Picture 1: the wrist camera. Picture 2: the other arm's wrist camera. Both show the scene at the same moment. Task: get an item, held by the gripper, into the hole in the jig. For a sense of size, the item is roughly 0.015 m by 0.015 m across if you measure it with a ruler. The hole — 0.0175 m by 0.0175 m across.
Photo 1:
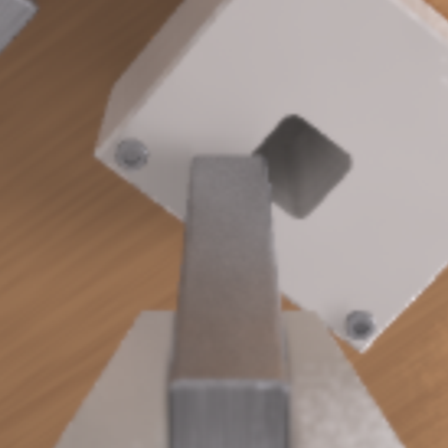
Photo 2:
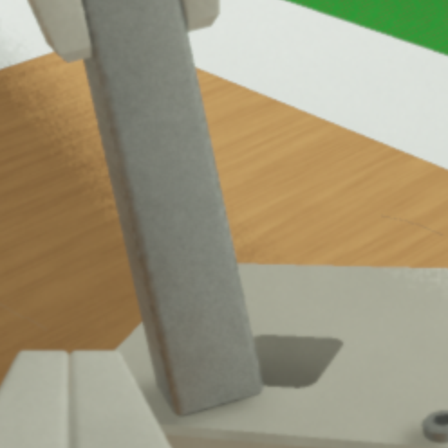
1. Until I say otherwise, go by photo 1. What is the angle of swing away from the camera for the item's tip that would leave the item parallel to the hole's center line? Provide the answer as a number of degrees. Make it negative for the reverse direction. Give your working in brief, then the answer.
If it were straight, the item would be seen about 23° from end-on
It's seen about 21° from end-on
Its back end leans 23 - 21 = 2° toward the camera, so its tip points away from the camera
Answer: -2

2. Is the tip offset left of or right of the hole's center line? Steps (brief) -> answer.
Tip at (228, 189), hole at (296, 167)
Gap along the axis ≈ 0.5 mm
Pushed straight in, it lands at (228, 188)
Its miss has a component of 69.4 px left
Scale that way ≈ 5.04 px/mm
Offset = 69.4 / 5.04 = 13.8 mm
Answer: Left

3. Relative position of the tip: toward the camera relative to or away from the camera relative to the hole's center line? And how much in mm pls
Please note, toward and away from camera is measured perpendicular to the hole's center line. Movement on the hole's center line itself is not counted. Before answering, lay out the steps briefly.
Photo 1: tip at (228, 189), hole at (296, 167)
Photo 2: tip at (209, 389), hole at (280, 360)
Let g be the gap along the axis, d the offset away from photo 1's camera, and s the offset to the right in photo 1
s ≈ -13.8 mm
In photo 1 it looks 1.9 mm out along the axis: 0.38 g + 0.92 d + 0.08 s = 1.9
In photo 2 it looks -2.8 mm out along the axis: 0.9 g - 0.42 d + 0.15 s = -2.8
Solving: g = 0.6 mm, d = 3.0 mm
Answer: Away, 3.0 mm

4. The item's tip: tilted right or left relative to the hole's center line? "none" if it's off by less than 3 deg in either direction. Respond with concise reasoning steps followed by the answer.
Tip at (228, 189)
50 mm back along its center line: (228, 303)
If it were straight, that would be at (232, 317)
The difference has a component of 2.5 px left
At about 6.44 px/mm, that's 2.5 / 6.44 = 0.4 mm
Its back end leans asin(0.4 / 50) = 0° that way
Answer: none
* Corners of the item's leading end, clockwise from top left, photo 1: (193, 156), (263, 156), (263, 221), (194, 221)
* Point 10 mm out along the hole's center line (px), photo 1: (300, 187)
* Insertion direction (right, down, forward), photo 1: [-0.01, -0.31, 0.95]
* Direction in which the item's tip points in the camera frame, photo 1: [0.00, -0.27, 0.96]
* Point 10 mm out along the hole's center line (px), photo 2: (270, 305)
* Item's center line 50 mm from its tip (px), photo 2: (145, 95)
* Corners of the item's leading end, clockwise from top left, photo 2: (159, 385), (238, 362), (262, 393), (179, 417)
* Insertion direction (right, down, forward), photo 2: [0.20, 0.95, 0.23]
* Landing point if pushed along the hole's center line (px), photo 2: (210, 392)
